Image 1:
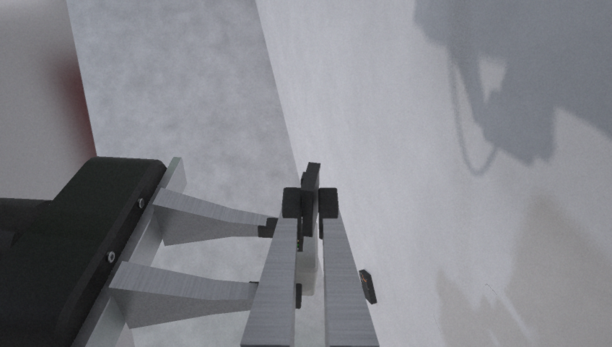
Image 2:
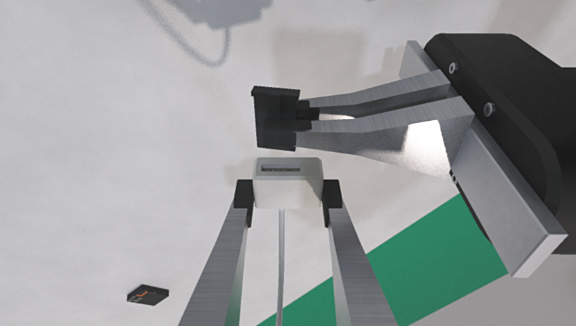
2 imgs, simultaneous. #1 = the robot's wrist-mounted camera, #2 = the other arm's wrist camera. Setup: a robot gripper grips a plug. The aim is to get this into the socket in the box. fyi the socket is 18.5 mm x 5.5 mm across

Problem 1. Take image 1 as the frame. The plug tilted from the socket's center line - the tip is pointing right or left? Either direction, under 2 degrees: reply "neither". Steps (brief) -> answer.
Tip at (310, 223)
20 mm back along its center line: (310, 191)
If it were straight, that would be at (313, 191)
The difference has a component of 2.8 px left
At about 2.25 px/mm, that's 2.8 / 2.25 = 1.2 mm
Its rear end leans asin(1.2 / 20) = 3° that way, so its tip points right
Answer: right
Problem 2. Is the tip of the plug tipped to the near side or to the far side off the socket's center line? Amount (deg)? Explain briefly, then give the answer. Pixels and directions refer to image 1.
Tip at (310, 223)
20 mm back along its center line: (310, 191)
If it were straight, that would be at (313, 191)
The difference has a component of 0.2 px to the near side
At about 1.47 px/mm, that's 0.2 / 1.47 = 0.1 mm
Its rear end leans asin(0.1 / 20) = 0° that way
Answer: 0 degrees
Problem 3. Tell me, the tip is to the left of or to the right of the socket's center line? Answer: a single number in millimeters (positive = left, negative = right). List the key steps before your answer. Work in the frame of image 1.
Tip at (310, 223), socket at (298, 236)
Gap along the axis ≈ 8.1 mm
Pushed straight in, it lands at (309, 234)
Its miss has a component of 11.0 px right
Scale that way ≈ 2.03 px/mm
Offset = 11.0 / 2.03 = 5.4 mm
Answer: -5.4
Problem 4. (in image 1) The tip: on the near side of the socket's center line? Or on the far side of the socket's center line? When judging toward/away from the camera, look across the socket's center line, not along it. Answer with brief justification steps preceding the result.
Image 1: tip at (310, 223), socket at (298, 236)
Image 2: tip at (276, 146), socket at (280, 167)
Let g be the gap along the axis, d the offset away from image 1's camera, and s the offset to the right in image 1
s ≈ 5.4 mm
In image 1 it looks 6.9 mm out along the axis: 0.67 g + 0.75 d - 0.02 s = 6.9
In image 2 it looks -1.7 mm across the axis (right is positive): -1.0 d + 0.07 s = -1.7
Solving: g = 8.1 mm, d = 2.1 mm
Answer: far side
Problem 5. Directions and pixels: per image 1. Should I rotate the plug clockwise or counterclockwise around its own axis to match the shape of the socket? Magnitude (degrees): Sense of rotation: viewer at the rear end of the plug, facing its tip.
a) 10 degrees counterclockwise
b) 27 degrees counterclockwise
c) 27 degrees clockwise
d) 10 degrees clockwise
a
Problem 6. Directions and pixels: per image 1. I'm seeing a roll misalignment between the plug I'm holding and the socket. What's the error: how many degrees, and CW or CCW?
10° CW
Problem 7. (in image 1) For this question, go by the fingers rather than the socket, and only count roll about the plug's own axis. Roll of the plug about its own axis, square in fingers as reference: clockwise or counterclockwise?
clockwise
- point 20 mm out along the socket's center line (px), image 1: (300, 207)
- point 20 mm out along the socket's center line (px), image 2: (280, 131)
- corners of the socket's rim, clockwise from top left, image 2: (261, 164), (300, 164), (300, 171), (260, 171)
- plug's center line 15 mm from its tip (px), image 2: (276, 119)
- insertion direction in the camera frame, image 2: [0.00, 0.79, 0.61]
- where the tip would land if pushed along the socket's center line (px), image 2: (277, 160)
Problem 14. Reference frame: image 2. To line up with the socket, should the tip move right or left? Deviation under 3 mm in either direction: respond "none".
none
